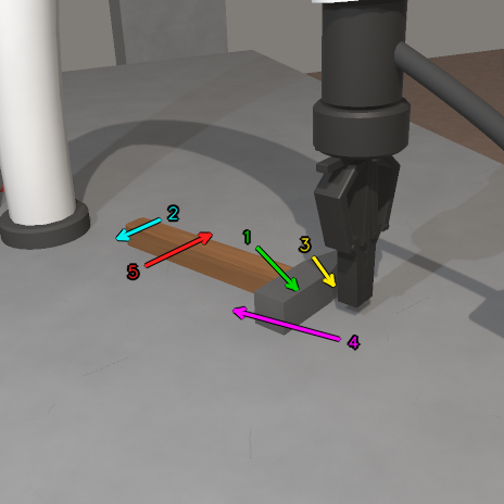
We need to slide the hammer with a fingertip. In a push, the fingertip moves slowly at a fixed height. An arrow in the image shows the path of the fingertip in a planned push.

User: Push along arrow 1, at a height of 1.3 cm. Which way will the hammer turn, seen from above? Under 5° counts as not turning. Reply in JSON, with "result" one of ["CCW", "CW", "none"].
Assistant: {"result": "CCW"}
